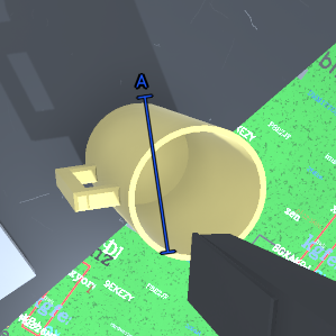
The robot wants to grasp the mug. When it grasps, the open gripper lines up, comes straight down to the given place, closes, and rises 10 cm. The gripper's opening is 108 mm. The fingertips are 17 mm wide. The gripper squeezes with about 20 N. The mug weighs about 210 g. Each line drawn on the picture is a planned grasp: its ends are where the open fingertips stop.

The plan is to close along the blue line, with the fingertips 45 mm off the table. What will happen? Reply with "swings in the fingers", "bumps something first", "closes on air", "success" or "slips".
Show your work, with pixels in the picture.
Open fingertips: (144, 96) and (168, 252)
Way in: clear.
The fingers overlap it by 36 mm from their tips.
Width at the pads: 79 mm
Once gripped, the pads press on it head-on.
Weight: about 210 g
Center of mass: (150, 170), 1 mm horizontally from the middle of where it's gripped
The pads can hold that.
Answer: success
